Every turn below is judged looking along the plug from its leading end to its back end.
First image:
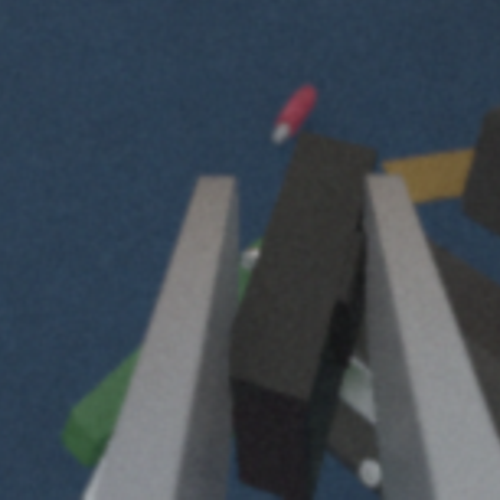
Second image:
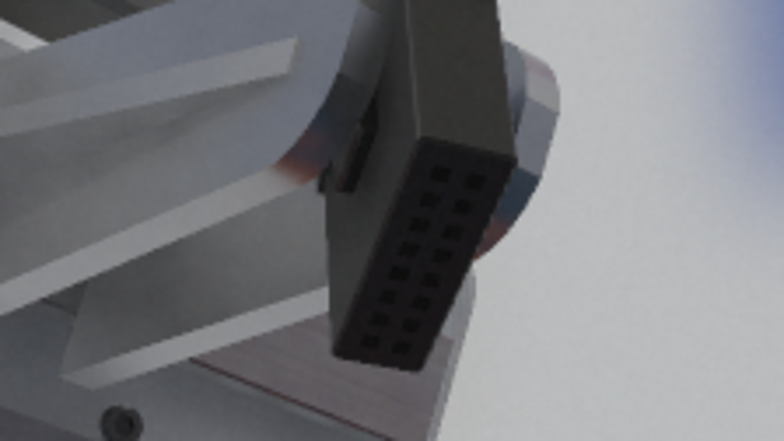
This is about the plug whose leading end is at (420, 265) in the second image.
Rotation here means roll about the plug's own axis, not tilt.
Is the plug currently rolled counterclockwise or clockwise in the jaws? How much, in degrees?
Counterclockwise, 18 deg

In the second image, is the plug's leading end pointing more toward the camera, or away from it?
Toward
